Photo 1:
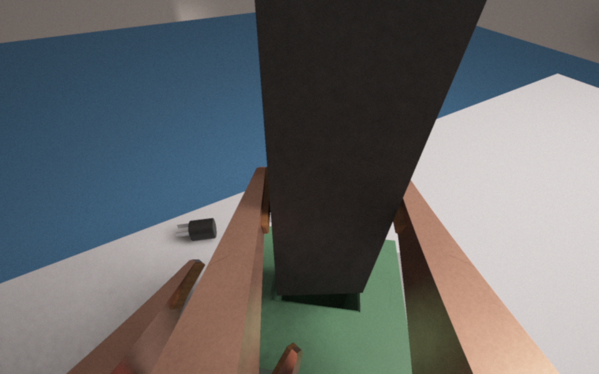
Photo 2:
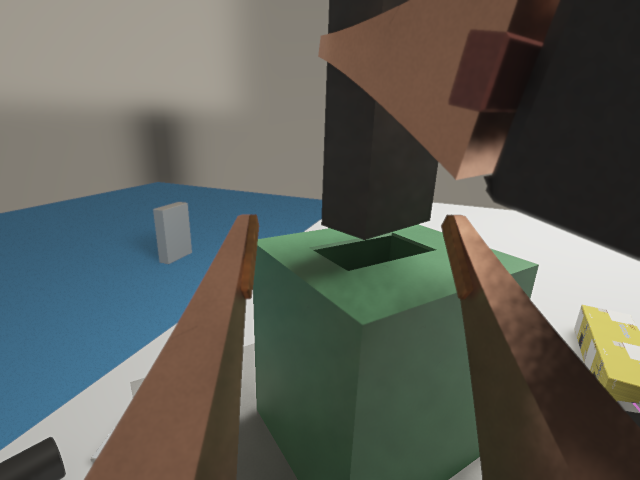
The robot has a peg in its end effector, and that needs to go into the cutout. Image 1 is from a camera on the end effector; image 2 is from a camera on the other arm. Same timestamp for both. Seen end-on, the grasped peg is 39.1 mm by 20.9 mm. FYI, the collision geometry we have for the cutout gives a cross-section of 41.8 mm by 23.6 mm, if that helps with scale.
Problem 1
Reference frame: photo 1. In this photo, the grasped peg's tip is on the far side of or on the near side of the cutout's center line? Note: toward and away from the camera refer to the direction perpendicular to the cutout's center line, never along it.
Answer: near side

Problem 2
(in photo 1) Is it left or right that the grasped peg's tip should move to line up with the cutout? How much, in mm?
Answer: 0.2 mm left

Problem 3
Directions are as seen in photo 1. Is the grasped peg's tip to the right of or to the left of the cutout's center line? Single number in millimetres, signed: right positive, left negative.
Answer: 0.2

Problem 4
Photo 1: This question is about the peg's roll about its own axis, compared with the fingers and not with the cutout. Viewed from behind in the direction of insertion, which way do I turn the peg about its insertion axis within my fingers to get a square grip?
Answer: Clockwise

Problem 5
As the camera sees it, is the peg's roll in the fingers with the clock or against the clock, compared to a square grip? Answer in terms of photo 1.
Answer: against the clock

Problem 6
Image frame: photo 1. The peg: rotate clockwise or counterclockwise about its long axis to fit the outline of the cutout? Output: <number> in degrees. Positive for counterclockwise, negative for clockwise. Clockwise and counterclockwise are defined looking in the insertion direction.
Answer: -9.6
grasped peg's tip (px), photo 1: (317, 272)
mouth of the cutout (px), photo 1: (316, 281)
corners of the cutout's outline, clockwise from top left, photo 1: (279, 256), (357, 265), (358, 310), (271, 298)
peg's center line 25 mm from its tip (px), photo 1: (322, 243)
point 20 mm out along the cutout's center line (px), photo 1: (319, 261)
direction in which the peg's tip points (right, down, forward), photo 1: [-0.03, 0.71, 0.71]
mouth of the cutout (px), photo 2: (373, 248)
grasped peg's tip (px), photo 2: (377, 223)
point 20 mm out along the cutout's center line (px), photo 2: (377, 198)
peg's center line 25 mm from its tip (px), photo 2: (383, 155)
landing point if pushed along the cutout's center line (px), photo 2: (375, 249)
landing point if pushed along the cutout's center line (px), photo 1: (316, 283)
